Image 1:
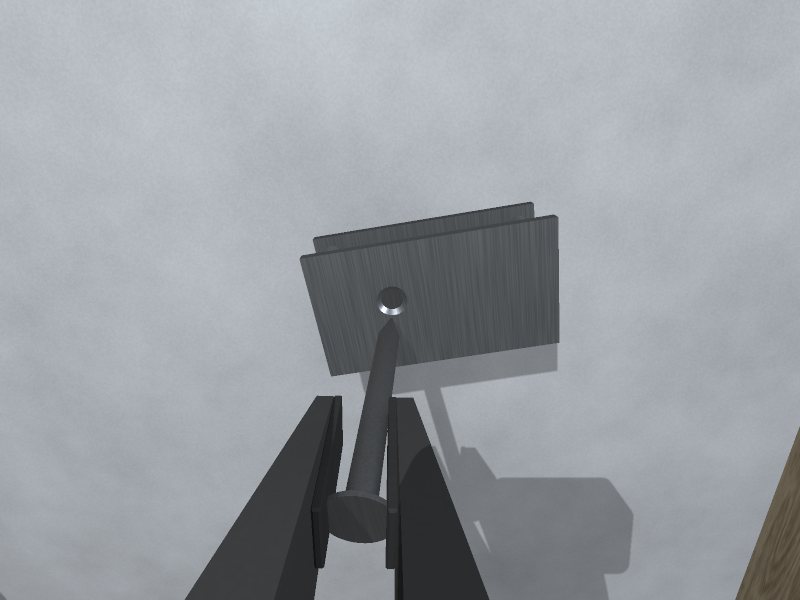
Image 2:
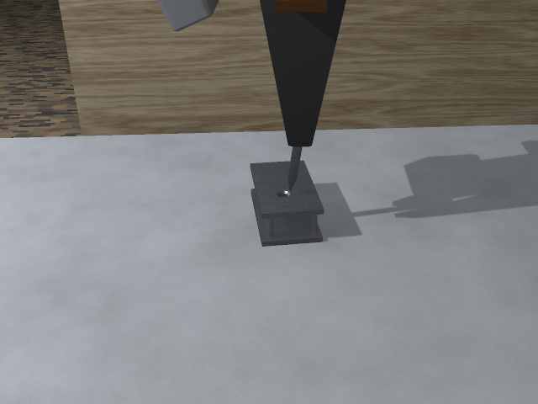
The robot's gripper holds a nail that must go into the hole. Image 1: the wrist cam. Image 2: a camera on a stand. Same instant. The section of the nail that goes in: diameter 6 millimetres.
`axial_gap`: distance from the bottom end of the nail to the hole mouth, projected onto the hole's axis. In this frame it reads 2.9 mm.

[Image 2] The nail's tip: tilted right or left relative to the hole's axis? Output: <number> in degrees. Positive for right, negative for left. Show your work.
Tip at [290, 190]
30 mm back along its center line: [296, 150]
If it were straight, that would be at [290, 148]
The difference has a component of 6.1 px right
At about 1.59 px/mm, that's 6.1 / 1.59 = 3.8 mm
Its rear end leans asin(3.8 / 30) = 7° that way, so its tip points left
Answer: -7
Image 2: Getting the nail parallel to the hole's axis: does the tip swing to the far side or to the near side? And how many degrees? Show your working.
If it were straight, the nail would be seen about 62° from end-on
It's seen about 57° from end-on
Its rear end leans 62 - 57 = 5° to the near side, so its tip points to the far side
Answer: near side, 5°
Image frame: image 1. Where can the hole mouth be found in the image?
[392, 301]
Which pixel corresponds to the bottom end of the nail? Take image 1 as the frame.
[391, 319]
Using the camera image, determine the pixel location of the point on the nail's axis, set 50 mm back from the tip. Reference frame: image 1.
[367, 464]
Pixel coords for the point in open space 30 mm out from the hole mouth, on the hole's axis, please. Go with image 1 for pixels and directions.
[392, 352]
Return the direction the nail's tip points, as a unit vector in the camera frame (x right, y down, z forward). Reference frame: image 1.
[0.07, -0.51, 0.86]
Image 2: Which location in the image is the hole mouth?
[283, 193]
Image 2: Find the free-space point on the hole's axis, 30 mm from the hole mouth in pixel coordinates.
[283, 152]
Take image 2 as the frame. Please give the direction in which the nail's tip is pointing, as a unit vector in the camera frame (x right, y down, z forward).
[-0.12, 0.81, 0.57]
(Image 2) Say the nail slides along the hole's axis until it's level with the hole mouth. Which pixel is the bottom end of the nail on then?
[290, 194]
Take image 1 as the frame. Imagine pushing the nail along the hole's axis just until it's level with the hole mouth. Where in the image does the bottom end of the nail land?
[391, 315]
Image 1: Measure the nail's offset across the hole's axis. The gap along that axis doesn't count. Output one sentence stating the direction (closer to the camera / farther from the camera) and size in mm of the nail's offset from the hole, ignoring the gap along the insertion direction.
The nail is 4.6 mm farther from the camera.
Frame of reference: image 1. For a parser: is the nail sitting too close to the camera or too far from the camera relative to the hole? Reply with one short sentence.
It is too far from the camera.
